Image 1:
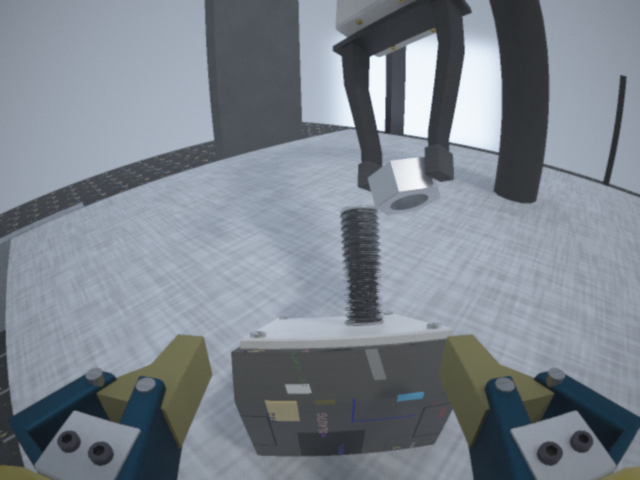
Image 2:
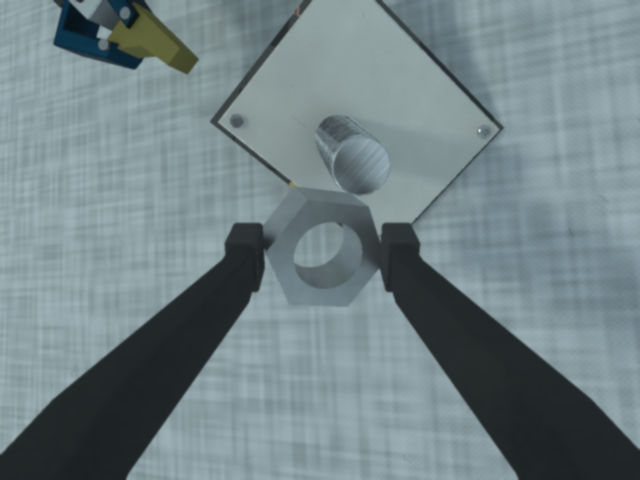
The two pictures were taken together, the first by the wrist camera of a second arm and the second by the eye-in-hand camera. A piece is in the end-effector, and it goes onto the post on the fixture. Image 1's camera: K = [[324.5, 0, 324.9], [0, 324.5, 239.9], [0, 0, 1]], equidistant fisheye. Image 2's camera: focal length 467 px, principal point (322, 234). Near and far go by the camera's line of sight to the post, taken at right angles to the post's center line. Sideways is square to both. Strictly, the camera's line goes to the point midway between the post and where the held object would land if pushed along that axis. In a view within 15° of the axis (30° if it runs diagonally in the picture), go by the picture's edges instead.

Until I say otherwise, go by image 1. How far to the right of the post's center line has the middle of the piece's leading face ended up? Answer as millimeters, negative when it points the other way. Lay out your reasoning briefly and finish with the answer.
Leading end at (409, 202), post at (359, 209)
Gap along the axis ≈ 4.0 mm
Pushed straight on, it lands at (410, 209)
Its miss has a component of 50.9 px to the right
Scale that way ≈ 1.97 px/mm
Offset = 50.9 / 1.97 = 25.8 mm
=> 25.8
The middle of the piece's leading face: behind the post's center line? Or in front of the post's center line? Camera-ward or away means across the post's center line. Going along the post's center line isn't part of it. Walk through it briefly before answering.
Image 1: leading end at (409, 202), post at (359, 209)
Image 2: leading end at (313, 237), post at (361, 167)
Let g be the gap along the axis, d the offset away from image 1's camera, and s the offset to the right in image 1
s ≈ 25.8 mm
In image 1 it looks 2.4 mm out along the axis: 0.97 g - 0.25 d + 0.02 s = 2.4
In image 2 it looks 7.4 mm out along the axis: 0.29 g + 0.95 d - 0.05 s = 7.4
Solving: g = 4.0 mm, d = 7.9 mm
=> Behind
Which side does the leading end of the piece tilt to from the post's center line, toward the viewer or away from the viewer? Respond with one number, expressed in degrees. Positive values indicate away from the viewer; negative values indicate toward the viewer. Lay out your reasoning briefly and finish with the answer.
Leading end at (409, 202)
10 mm back along its center line: (404, 185)
If it were straight, that would be at (407, 184)
The difference has a component of 0.5 px away from the viewer
At about 0.61 px/mm, that's 0.5 / 0.61 = 0.8 mm
Its rear end leans asin(0.8 / 10) = 5° that way, so its leading end points toward the viewer
=> -5
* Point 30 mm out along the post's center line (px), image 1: (355, 154)
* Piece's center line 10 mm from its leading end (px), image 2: (321, 248)
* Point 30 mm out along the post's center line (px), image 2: (383, 193)
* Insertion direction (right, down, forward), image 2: [-0.11, -0.36, 0.93]
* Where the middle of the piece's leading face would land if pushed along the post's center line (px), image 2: (312, 233)
